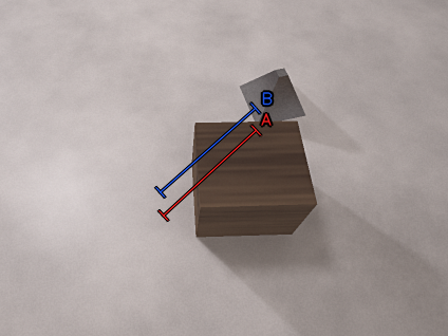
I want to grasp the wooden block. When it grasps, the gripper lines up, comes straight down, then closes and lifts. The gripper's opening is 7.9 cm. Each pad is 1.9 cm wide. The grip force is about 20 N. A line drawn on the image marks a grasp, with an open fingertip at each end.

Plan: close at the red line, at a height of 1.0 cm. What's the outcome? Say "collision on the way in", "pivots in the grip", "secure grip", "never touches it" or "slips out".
slips out
